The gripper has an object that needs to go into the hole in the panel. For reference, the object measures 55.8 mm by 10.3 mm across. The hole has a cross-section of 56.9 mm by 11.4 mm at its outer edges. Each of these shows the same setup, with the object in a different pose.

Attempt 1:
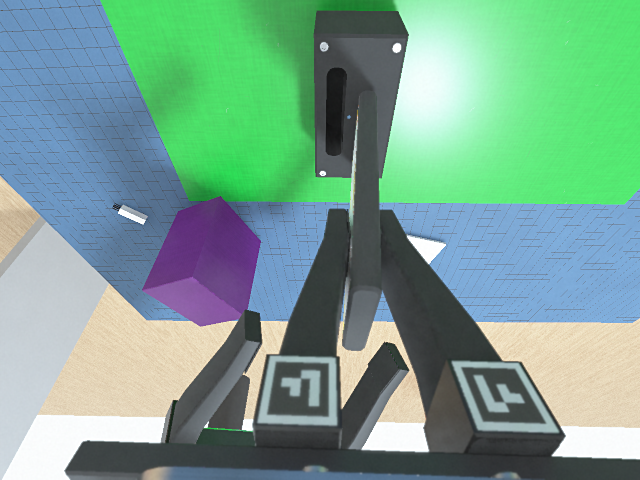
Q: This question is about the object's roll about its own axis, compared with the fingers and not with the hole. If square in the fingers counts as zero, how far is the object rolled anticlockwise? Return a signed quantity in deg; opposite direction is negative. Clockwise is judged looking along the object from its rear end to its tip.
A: 0

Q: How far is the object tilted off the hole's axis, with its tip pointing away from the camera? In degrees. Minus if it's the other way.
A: -1

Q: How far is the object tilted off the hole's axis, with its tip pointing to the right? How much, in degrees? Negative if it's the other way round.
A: 4

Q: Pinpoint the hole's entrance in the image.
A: (335, 116)

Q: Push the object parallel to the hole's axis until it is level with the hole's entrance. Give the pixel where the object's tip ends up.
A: (363, 131)

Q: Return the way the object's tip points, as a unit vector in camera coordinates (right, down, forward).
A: [0.10, -0.78, 0.62]

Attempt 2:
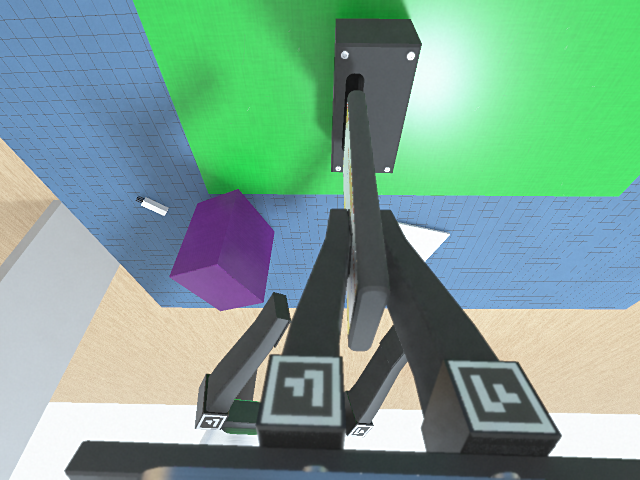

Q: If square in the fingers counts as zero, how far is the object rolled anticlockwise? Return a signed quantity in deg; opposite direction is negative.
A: 0

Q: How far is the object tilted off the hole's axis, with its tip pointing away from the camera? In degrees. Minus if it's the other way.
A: 0

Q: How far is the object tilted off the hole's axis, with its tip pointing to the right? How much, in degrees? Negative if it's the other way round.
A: 0

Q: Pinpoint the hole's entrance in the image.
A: (352, 117)

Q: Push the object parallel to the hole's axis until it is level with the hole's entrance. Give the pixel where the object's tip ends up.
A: (352, 117)

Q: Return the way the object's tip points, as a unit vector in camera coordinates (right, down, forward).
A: [0.03, -0.78, 0.63]

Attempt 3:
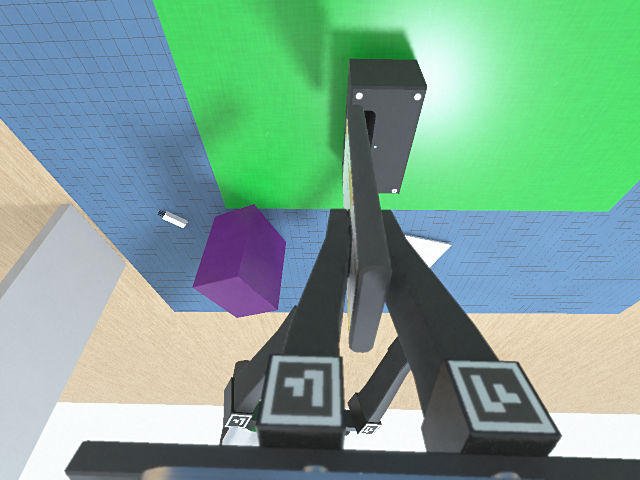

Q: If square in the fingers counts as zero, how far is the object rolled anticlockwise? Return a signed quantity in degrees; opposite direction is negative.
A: 0

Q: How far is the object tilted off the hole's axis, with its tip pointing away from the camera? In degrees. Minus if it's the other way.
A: 7

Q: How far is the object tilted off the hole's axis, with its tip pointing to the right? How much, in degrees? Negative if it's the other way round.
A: -1

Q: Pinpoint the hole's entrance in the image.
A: (363, 146)

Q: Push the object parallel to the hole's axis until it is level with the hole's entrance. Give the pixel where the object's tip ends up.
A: (351, 126)

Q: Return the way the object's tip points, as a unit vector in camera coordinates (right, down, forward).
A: [0.03, -0.70, 0.72]

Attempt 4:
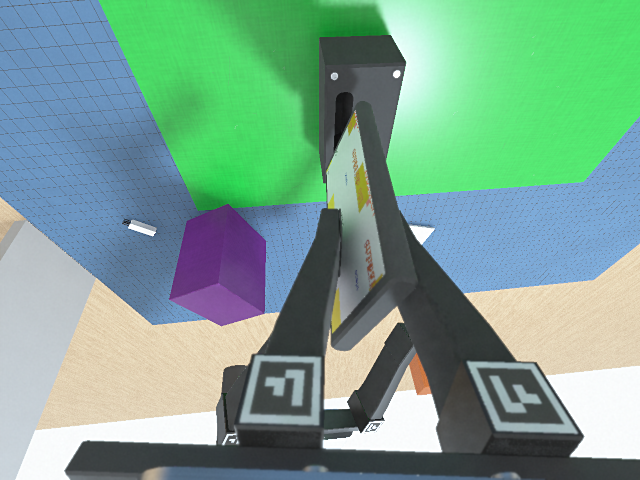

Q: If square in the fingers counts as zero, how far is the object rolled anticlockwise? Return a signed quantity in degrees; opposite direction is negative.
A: -21

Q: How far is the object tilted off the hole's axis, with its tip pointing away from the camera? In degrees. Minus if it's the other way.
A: 6

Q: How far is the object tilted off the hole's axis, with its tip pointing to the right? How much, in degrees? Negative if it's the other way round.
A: 3

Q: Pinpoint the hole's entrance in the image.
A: (342, 132)

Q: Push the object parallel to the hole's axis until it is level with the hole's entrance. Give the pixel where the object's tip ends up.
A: (343, 125)

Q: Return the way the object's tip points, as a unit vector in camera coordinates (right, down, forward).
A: [0.00, -0.73, 0.68]

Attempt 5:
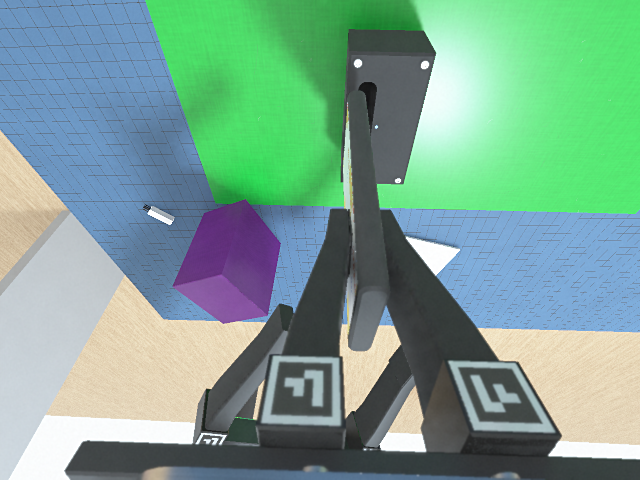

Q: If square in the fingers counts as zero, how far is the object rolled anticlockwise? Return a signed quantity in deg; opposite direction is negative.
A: 0

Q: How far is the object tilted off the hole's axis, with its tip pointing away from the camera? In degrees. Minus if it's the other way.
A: -3

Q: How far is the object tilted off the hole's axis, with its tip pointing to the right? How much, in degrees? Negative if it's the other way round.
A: -1

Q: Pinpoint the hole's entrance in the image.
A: (363, 126)

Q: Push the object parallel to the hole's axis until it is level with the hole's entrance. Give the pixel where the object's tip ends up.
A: (352, 123)

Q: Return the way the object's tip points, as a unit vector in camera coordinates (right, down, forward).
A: [0.03, -0.78, 0.63]

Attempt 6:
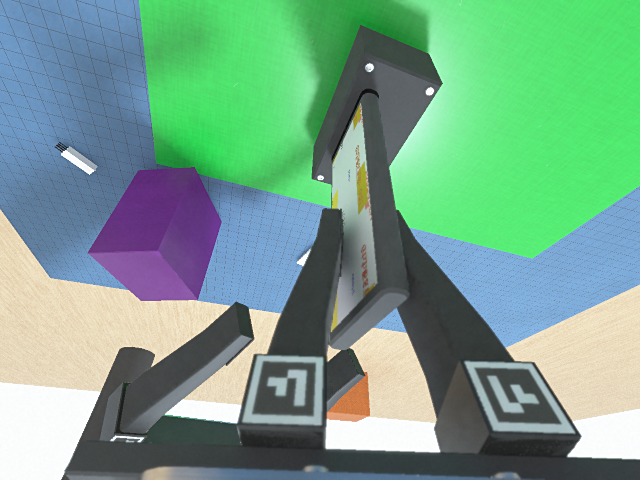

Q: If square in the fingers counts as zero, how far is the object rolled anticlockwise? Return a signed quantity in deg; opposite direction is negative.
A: -19

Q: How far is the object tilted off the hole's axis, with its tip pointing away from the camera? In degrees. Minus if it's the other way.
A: 0

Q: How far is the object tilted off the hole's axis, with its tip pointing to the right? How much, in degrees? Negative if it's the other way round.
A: 0

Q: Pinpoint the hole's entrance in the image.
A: (352, 131)

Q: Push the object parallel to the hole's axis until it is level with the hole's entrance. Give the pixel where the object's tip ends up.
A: (352, 131)

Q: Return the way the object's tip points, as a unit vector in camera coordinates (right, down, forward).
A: [0.04, -0.78, 0.63]
